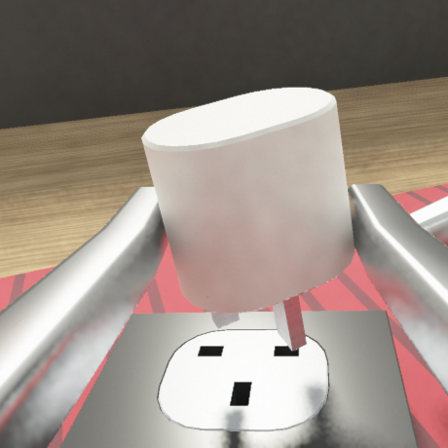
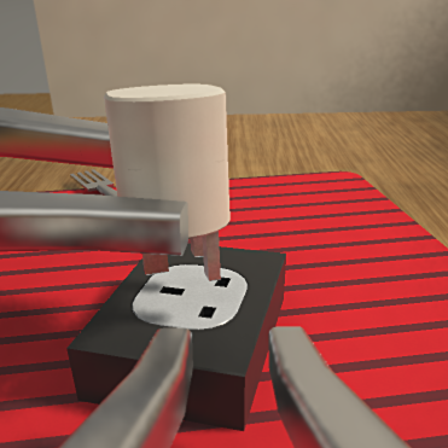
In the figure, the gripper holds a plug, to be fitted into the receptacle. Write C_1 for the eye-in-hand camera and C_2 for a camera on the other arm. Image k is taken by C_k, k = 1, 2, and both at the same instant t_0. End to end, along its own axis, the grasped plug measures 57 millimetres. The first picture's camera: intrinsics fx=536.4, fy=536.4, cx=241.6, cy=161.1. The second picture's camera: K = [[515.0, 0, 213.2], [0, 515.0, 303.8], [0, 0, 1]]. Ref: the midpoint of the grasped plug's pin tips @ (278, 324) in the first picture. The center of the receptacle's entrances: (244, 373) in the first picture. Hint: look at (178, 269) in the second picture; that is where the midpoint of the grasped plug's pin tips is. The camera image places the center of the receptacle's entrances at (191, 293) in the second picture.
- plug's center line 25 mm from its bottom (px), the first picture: (262, 239)
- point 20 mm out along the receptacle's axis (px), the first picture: (237, 309)
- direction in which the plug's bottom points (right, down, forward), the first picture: [0.18, 0.92, 0.33]
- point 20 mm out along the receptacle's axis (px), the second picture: (188, 245)
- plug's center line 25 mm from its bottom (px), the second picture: (171, 197)
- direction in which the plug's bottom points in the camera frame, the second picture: [0.05, 0.89, 0.45]
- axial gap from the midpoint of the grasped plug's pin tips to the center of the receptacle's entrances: 15.8 mm
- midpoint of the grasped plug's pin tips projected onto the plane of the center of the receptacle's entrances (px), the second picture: (180, 307)
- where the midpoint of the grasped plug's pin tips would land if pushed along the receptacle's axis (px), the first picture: (283, 375)
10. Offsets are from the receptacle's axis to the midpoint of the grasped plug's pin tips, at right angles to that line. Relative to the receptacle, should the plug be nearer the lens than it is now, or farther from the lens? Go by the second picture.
Farther
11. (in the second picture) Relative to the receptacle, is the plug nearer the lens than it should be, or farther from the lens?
Nearer
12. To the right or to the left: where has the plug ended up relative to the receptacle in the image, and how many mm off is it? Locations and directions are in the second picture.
To the left, 4.1 mm
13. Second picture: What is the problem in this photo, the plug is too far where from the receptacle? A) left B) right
A
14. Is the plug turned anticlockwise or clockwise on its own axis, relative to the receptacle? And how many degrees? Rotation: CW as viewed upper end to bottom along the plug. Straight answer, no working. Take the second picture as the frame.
anticlockwise, 29°
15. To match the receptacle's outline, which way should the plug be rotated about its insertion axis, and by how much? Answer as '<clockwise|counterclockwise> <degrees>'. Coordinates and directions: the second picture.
clockwise 29
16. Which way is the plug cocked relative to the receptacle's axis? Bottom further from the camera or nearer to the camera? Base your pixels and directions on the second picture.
nearer
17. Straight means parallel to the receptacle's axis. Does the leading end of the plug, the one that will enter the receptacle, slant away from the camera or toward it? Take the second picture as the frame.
toward
